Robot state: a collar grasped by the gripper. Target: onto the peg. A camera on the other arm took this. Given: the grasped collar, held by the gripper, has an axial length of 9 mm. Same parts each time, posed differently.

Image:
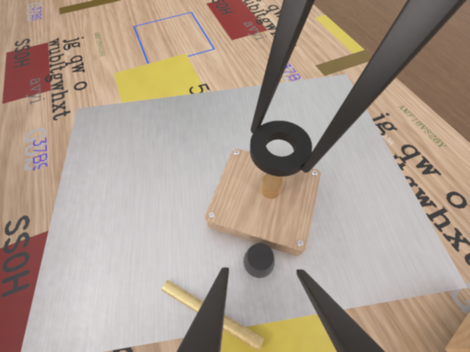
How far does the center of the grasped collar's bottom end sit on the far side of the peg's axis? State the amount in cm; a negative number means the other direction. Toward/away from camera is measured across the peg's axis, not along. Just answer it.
1.46

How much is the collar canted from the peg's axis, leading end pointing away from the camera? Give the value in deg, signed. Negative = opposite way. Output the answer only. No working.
0
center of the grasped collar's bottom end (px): (279, 151)
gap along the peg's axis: 2.12 cm

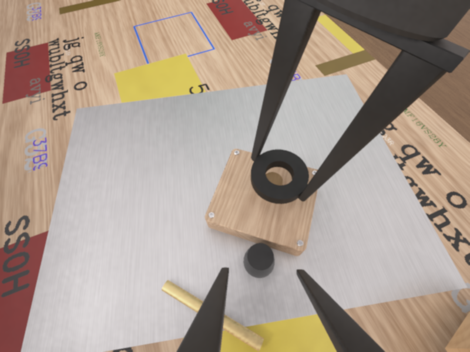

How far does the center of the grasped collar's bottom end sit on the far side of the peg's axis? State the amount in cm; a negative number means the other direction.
0.30

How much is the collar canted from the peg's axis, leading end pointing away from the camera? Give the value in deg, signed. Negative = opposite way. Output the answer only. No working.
0
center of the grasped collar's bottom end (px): (278, 178)
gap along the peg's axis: 0.01 cm
